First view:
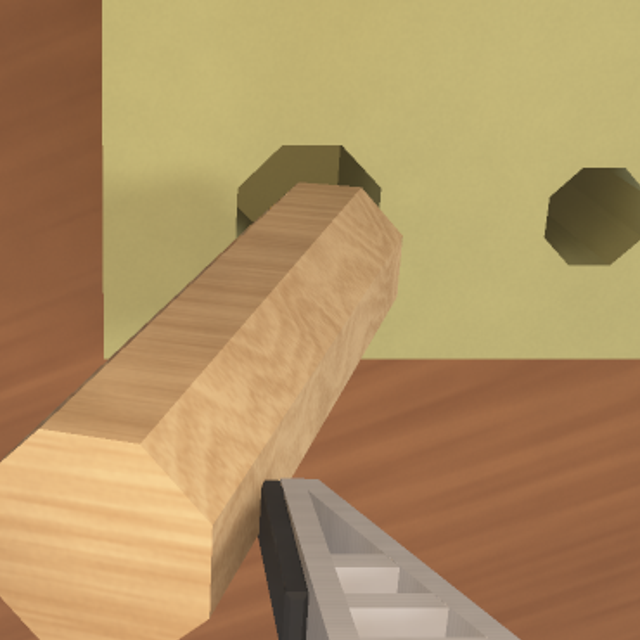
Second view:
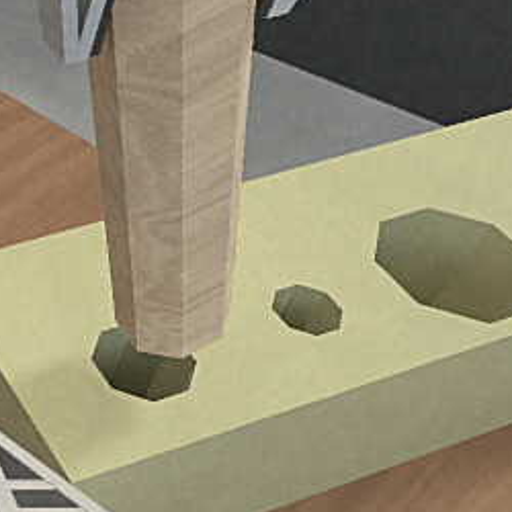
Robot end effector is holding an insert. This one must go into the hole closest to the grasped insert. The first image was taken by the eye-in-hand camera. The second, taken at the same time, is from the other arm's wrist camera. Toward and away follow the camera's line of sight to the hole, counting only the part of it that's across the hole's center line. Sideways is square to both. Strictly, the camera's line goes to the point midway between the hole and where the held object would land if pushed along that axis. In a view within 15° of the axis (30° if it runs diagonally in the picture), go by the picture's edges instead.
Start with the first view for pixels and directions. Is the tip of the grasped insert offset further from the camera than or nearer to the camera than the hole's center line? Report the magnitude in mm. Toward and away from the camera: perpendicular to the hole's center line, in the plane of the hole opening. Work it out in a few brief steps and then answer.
The first view: tip at (325, 259), hole at (307, 217)
The second view: tip at (172, 311), hole at (143, 360)
Let g be the gap along the axis, d the offset away from the first view's camera, and s the offset to the right in the first view
s ≈ -0.6 mm
In the first view it looks 7.3 mm out along the axis: 0.28 g + 0.96 d = 7.3
In the second view it looks 13.2 mm out along the axis: 0.69 g - 0.15 d + 0.71 s = 13.2
Solving: g = 20.1 mm, d = 1.7 mm
So: Further, 1.7 mm
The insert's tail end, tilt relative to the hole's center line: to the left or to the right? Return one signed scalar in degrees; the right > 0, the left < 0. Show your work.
Tip at (325, 259)
50 mm back along its center line: (241, 362)
If it were straight, that would be at (379, 366)
The difference has a component of 120.7 px to the left
At about 7.75 px/mm, that's 120.7 / 7.75 = 15.6 mm
Its tail end leans asin(15.6 / 50) = 18° that way, so its tip points to the right
So: -18
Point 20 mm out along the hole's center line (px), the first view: (323, 247)
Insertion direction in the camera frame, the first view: [0.00, -0.42, 0.91]
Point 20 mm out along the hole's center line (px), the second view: (166, 307)
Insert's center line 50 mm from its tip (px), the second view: (170, 173)
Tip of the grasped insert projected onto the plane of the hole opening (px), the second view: (148, 365)
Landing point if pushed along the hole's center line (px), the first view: (309, 227)
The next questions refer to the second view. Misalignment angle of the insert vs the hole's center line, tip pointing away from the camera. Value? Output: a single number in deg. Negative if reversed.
16
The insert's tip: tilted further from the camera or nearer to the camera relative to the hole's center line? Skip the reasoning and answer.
Further
